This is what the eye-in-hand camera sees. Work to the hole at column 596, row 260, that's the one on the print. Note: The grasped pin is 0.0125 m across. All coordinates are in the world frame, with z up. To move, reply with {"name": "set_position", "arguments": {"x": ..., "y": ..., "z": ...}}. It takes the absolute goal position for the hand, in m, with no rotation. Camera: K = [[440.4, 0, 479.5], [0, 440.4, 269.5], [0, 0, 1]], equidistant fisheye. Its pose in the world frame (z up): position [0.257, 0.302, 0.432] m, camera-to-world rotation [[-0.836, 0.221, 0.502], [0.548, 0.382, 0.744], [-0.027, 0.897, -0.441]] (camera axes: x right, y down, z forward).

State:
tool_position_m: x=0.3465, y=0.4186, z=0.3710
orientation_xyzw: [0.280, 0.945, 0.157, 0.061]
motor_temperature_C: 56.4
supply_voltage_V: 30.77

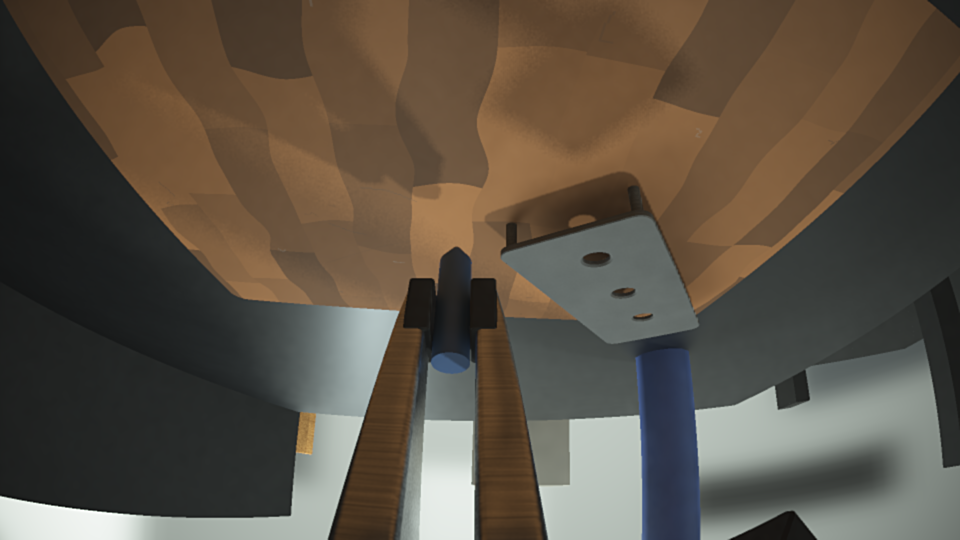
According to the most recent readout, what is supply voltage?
30.77 V

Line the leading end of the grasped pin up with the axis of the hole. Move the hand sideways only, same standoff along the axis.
{"name": "set_position", "arguments": {"x": 0.3028, "y": 0.4637, "z": 0.3710}}
